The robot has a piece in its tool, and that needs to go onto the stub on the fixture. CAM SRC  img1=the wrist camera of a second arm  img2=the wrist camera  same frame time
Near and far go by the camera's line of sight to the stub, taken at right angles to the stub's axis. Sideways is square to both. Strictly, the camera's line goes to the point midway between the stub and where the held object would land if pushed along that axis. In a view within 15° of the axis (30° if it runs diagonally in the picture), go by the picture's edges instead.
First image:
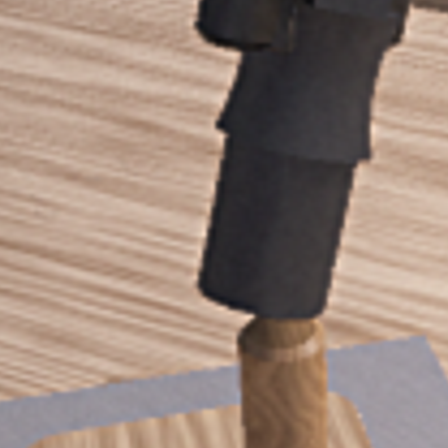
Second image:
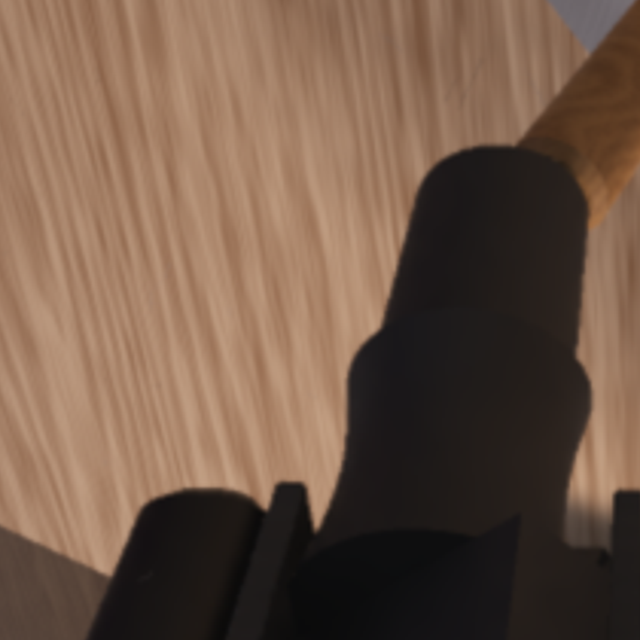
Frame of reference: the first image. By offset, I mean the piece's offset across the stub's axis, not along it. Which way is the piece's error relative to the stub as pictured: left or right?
Left
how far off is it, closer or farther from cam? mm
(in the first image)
closer, 1.3 mm
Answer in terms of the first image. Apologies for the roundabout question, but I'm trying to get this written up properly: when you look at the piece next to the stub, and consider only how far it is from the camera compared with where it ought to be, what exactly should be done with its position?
Move it farther from the camera
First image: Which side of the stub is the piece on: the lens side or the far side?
the lens side
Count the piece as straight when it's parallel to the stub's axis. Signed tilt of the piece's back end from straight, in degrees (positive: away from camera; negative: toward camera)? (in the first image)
+17°
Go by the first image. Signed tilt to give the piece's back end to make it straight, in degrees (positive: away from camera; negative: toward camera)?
-17°
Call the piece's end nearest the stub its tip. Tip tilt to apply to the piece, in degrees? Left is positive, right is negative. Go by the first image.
-14°
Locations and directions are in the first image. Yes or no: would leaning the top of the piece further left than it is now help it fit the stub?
yes
